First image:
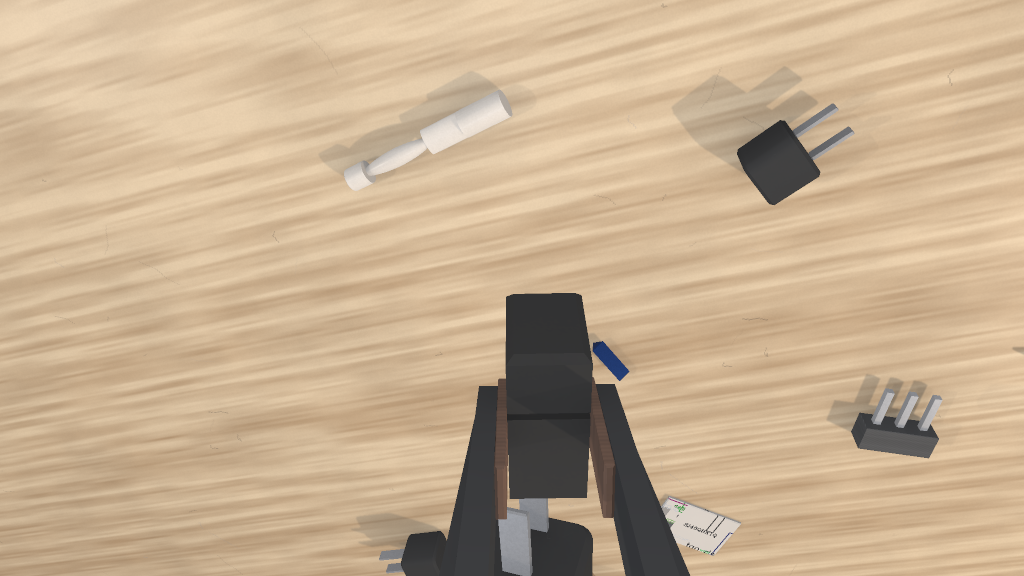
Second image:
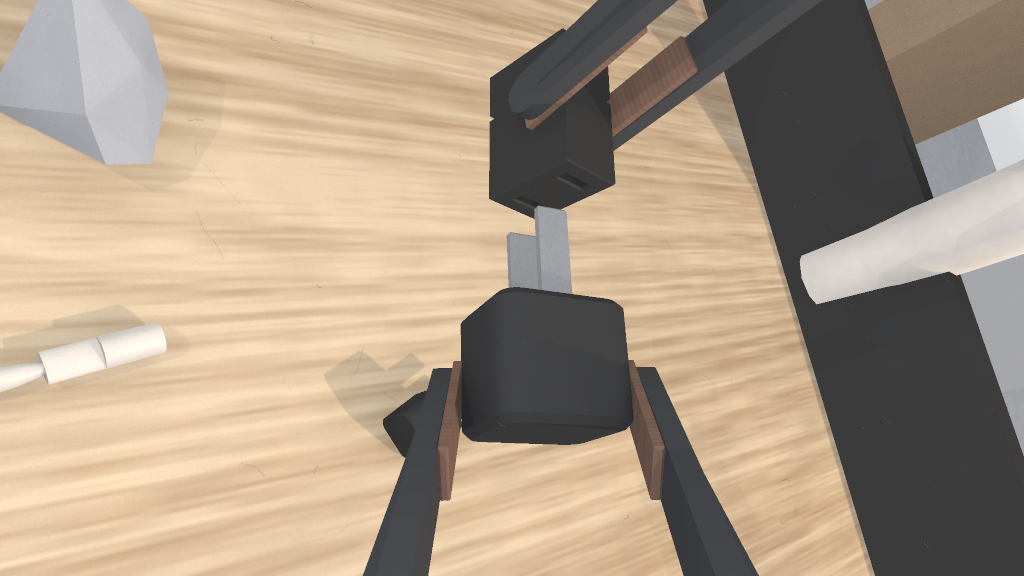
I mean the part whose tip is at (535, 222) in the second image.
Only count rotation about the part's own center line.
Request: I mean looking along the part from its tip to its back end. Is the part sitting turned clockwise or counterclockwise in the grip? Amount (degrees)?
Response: 26° counterclockwise
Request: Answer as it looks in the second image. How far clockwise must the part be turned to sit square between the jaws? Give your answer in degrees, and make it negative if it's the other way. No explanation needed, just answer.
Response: -26
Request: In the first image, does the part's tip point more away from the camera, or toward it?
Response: Toward
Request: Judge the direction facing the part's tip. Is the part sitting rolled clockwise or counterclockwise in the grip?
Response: Counterclockwise
